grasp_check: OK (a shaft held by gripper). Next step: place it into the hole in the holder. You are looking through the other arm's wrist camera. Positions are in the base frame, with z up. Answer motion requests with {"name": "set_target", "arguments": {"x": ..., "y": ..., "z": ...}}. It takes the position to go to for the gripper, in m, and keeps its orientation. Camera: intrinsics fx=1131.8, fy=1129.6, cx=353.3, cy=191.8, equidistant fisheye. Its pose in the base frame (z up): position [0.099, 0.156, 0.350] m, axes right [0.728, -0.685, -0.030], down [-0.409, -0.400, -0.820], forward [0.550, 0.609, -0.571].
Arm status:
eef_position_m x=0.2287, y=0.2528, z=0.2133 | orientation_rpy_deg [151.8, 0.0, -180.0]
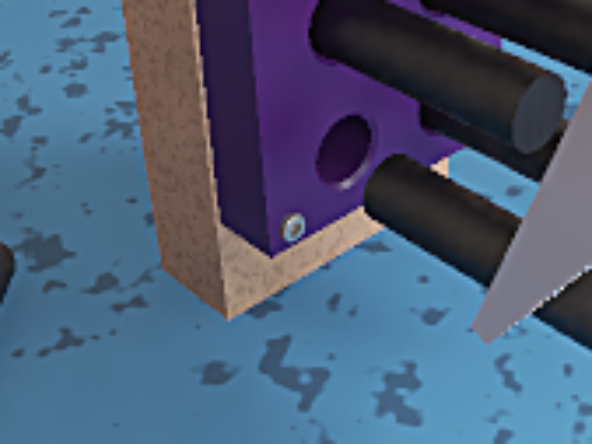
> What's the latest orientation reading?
[151.8, 0.0, -180.0]
